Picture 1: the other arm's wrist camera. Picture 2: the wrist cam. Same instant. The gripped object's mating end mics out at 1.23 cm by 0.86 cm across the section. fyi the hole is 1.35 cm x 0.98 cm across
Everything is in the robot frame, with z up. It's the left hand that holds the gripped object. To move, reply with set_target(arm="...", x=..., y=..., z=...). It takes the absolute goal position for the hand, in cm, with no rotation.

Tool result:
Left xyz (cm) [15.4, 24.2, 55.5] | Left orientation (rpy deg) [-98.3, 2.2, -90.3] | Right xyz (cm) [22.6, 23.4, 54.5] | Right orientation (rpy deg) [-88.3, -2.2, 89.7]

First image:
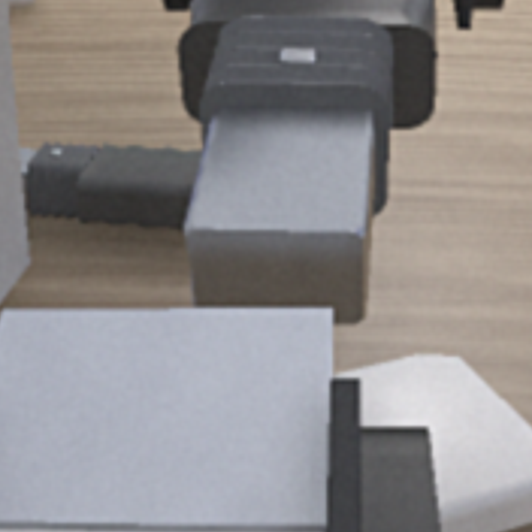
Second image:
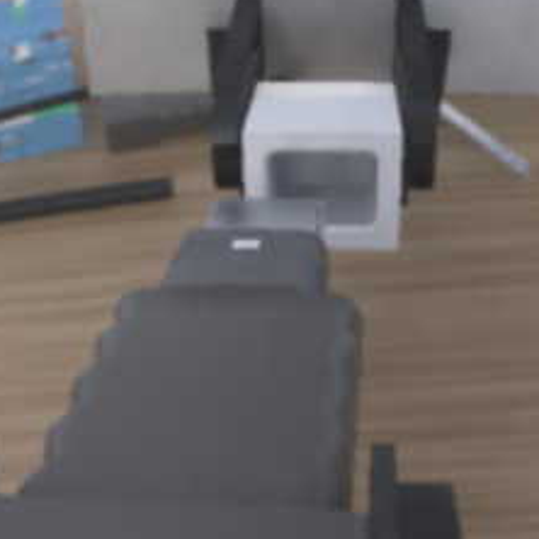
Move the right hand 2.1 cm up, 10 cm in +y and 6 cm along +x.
set_target(arm="right", x=28.6, y=33.4, z=56.6)
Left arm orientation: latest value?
[-98.3, 2.2, -90.3]
